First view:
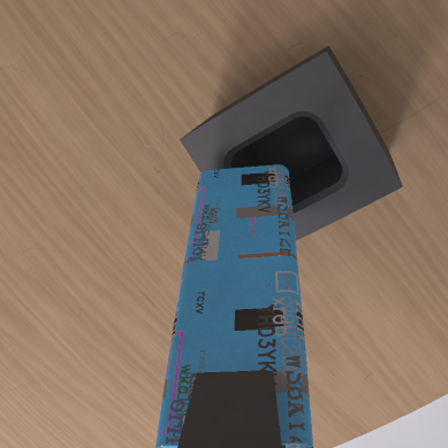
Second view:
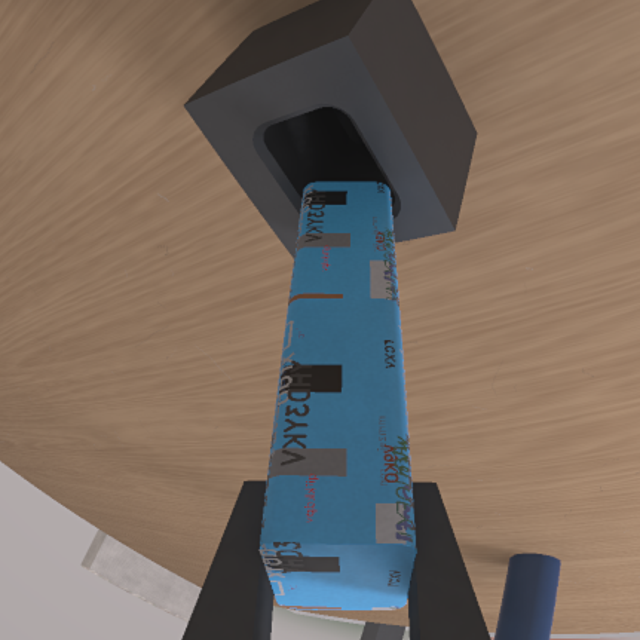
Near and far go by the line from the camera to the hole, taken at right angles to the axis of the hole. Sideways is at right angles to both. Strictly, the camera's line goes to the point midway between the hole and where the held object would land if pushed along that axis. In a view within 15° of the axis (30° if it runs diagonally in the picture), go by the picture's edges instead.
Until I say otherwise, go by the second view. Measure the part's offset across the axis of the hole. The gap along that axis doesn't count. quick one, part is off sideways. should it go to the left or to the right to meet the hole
to the left
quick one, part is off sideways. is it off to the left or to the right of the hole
to the right
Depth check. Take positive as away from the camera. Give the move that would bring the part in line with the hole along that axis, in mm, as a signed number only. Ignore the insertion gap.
-9.3
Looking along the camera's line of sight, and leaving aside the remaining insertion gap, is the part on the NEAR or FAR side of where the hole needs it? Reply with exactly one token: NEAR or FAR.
FAR
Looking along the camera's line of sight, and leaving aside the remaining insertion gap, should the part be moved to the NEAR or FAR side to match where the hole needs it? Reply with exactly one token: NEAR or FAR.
NEAR
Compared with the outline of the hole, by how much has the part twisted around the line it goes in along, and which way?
Clockwise, 28°.
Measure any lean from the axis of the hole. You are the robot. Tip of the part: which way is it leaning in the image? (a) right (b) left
b
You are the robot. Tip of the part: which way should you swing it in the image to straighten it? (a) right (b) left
a
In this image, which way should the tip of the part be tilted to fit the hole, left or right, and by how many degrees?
Right, 12 degrees
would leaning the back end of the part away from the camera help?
yes
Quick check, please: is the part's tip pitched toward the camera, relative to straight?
No
